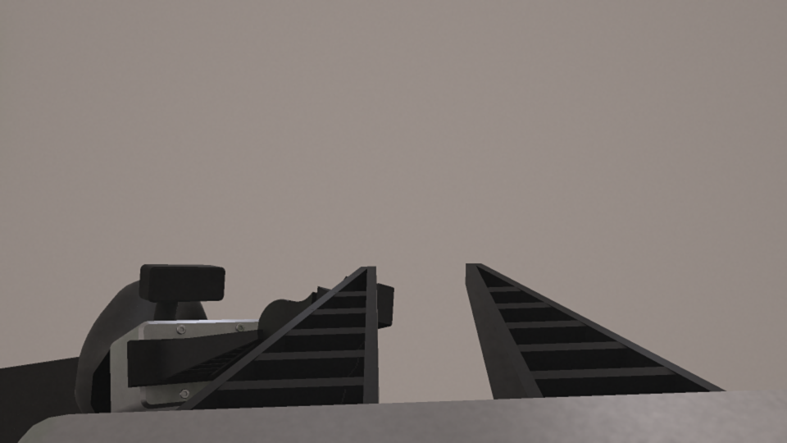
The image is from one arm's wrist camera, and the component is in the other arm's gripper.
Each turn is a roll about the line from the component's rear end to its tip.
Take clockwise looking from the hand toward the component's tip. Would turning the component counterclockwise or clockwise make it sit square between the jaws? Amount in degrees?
11.9° clockwise
